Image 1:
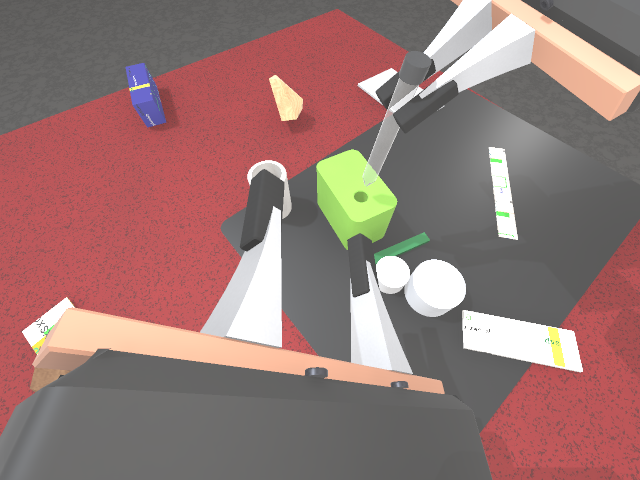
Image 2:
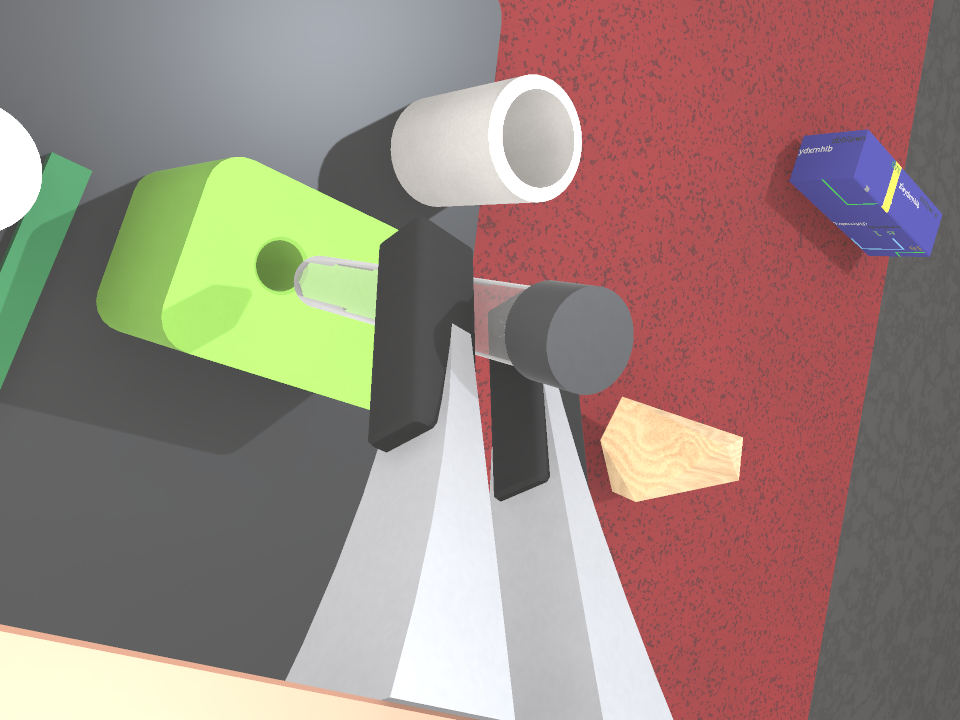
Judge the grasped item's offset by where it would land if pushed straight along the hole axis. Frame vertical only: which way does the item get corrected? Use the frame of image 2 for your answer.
Toward the top
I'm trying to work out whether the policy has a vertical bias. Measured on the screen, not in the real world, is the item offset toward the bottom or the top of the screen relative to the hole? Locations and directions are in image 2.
Bottom
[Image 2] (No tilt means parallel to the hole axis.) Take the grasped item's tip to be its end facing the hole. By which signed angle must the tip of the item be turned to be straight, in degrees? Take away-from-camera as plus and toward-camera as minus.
-6°
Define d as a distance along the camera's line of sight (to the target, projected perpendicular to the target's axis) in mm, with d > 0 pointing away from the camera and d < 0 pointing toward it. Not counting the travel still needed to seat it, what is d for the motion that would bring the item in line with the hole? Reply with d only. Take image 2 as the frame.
1.0
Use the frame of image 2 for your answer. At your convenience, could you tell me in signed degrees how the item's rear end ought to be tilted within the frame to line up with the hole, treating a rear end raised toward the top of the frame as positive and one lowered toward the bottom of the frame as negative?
+2°
